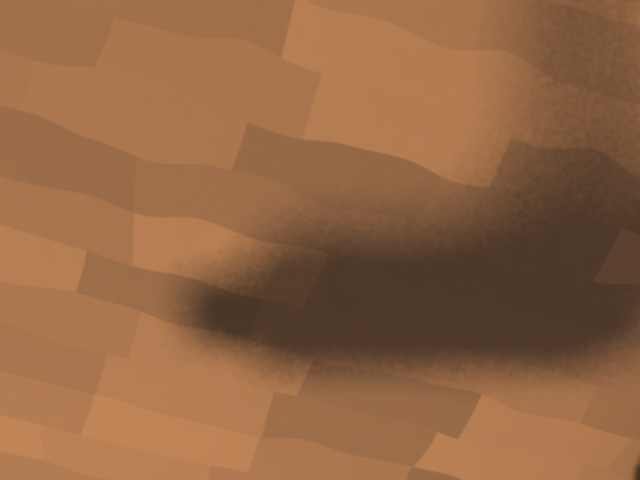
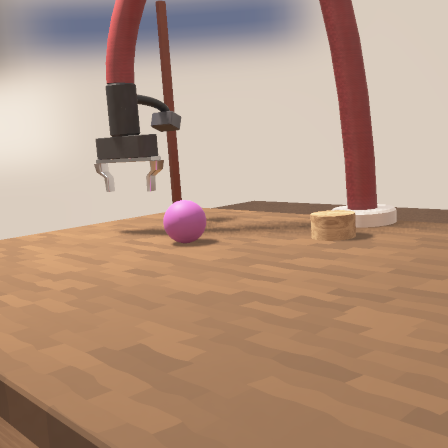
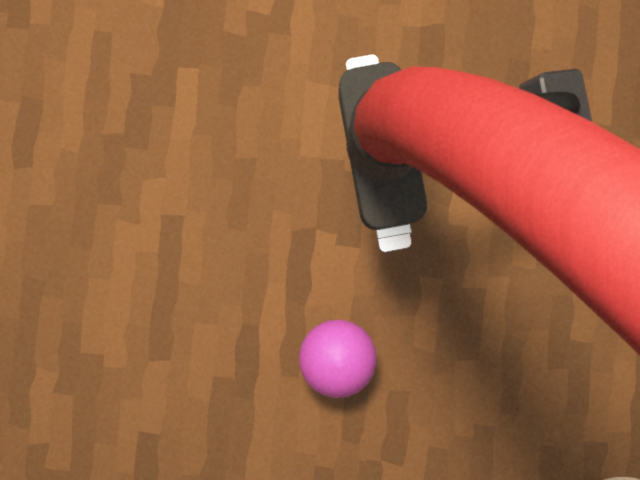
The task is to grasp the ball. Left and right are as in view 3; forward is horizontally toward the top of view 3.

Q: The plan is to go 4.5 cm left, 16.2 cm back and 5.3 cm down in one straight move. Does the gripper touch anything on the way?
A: Yes
